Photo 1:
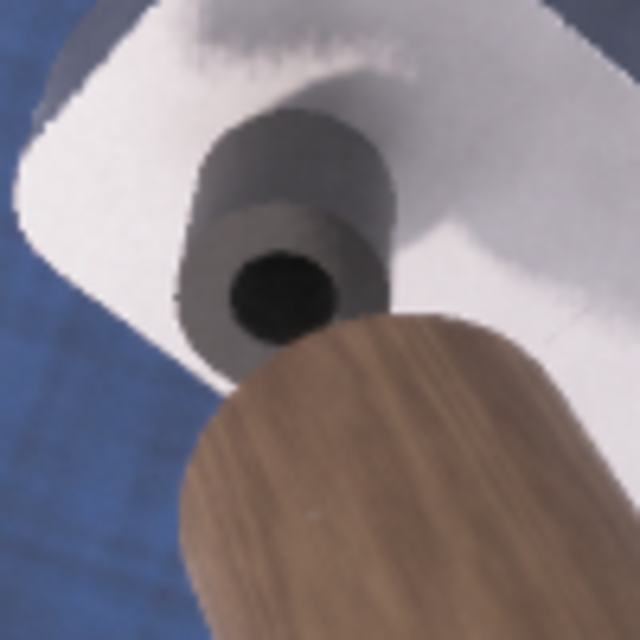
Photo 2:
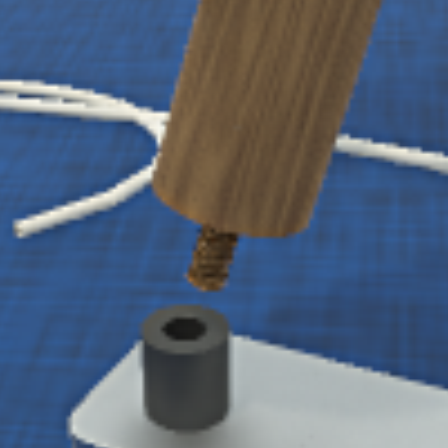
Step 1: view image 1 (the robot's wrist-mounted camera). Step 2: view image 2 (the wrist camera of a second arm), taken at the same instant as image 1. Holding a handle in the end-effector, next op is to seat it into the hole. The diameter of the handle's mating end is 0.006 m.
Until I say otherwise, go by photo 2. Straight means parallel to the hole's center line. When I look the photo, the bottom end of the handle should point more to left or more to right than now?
right
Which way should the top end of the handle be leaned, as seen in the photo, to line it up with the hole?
Left
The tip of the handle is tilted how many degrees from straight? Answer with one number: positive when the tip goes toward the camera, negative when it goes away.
+3.8°
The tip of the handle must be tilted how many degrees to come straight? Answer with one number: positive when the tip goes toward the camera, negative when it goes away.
-3.8°
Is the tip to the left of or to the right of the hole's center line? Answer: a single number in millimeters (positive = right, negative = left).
+3.2
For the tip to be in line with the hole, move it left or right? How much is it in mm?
3.2 mm left
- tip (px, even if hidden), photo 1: (324, 383)
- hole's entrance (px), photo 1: (283, 301)
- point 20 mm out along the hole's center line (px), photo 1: (264, 458)
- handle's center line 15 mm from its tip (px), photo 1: (387, 505)
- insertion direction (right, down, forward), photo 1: [-0.04, -0.48, 0.88]
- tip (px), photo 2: (205, 282)
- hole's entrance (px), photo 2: (185, 328)
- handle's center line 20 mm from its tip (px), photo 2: (241, 161)
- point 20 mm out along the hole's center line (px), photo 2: (182, 214)
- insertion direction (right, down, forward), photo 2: [0.10, 0.82, 0.56]
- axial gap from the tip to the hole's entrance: 8.6 mm
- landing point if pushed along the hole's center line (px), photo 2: (205, 329)
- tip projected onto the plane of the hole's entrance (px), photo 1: (330, 319)
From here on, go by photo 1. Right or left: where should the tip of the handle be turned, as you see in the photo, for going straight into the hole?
right
